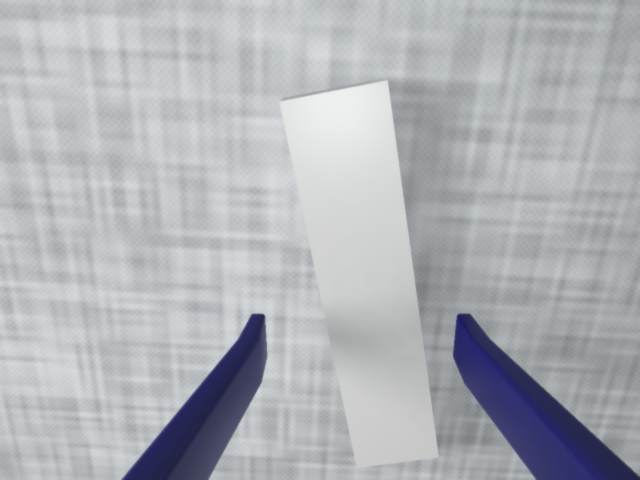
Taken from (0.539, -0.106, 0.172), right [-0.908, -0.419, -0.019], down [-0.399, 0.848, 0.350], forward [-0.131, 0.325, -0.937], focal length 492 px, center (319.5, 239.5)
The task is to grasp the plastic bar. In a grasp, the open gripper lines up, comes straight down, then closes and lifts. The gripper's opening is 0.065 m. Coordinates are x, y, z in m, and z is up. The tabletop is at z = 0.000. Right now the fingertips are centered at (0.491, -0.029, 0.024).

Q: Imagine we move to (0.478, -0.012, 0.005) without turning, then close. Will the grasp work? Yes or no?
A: Yes
